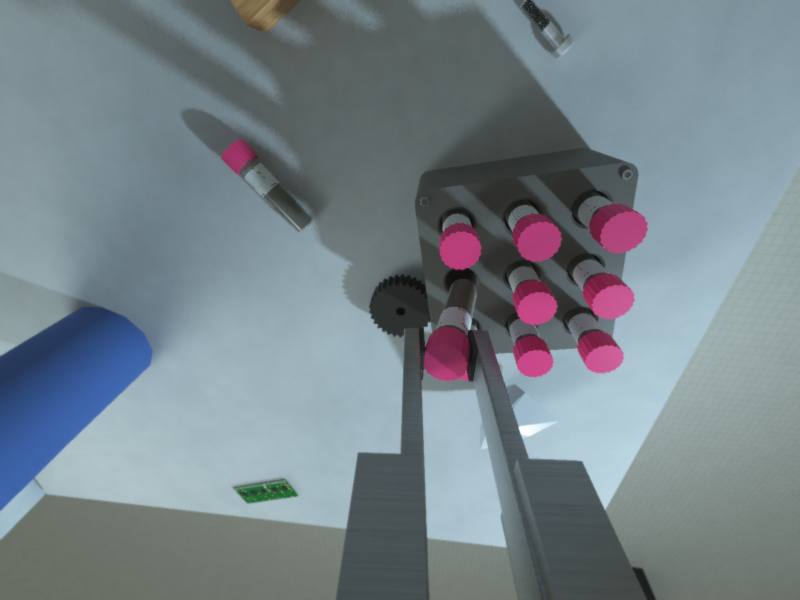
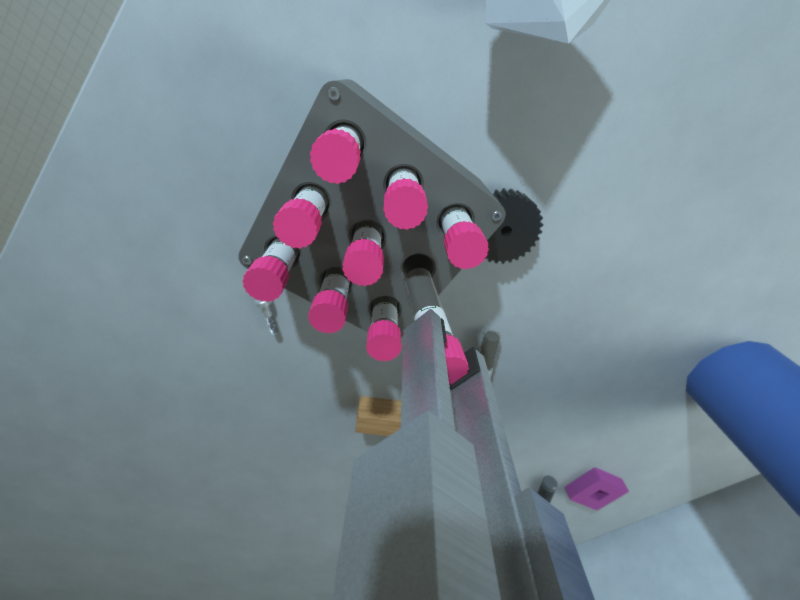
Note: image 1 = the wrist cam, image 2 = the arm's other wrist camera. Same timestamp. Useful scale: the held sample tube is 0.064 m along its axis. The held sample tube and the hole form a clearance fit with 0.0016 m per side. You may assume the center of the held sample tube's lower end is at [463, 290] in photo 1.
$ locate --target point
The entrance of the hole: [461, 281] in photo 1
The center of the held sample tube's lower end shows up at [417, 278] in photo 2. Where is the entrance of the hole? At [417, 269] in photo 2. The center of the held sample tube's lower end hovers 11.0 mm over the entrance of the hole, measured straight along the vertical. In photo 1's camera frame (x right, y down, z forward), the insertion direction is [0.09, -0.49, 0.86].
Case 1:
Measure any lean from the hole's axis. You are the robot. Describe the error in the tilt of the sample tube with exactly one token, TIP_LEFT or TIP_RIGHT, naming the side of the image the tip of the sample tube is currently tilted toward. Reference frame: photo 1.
TIP_RIGHT
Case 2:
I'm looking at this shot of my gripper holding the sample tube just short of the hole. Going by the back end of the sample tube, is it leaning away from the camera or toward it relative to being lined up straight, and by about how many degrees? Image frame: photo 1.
Toward the camera, 2.4°
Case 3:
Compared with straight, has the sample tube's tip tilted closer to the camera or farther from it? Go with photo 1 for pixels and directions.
Farther from the camera.
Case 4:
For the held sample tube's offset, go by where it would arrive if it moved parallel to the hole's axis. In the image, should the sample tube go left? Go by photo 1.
Yes
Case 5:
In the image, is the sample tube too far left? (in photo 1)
No
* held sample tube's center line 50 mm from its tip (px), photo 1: [449, 342]
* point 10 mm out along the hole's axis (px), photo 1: [462, 290]
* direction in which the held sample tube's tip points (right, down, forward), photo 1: [0.27, -0.47, 0.84]
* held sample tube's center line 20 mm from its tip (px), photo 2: [424, 302]
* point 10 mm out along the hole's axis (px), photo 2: [419, 277]
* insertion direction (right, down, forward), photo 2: [-0.02, -0.54, 0.84]
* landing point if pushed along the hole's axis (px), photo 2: [416, 268]
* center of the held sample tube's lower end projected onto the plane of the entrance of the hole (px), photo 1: [462, 281]
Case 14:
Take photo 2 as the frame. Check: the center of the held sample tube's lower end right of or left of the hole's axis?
left
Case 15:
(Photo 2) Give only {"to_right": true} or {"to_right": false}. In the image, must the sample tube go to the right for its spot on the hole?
{"to_right": true}
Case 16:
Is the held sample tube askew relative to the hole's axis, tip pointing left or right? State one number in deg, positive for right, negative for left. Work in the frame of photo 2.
-6.4
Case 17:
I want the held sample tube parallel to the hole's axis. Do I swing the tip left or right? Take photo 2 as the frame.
right
